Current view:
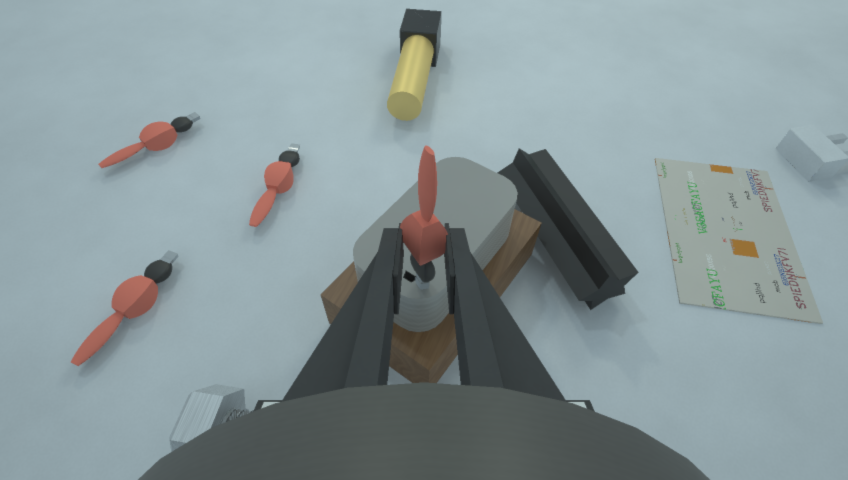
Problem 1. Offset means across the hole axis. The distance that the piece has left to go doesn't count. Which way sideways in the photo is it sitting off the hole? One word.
right
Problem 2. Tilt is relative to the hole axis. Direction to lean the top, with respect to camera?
Toward the camera.
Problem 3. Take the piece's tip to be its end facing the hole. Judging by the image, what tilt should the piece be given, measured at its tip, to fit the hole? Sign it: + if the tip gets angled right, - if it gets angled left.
2°
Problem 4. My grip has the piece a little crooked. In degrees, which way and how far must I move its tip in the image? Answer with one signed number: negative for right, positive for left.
-2°
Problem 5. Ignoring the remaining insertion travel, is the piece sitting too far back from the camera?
No.
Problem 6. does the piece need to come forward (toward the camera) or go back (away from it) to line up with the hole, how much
back, 3 mm
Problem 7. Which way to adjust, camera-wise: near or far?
Far.
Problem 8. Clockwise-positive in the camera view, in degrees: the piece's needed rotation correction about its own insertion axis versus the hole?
-23°
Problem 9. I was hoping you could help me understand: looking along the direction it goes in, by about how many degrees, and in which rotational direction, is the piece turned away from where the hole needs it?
23° clockwise
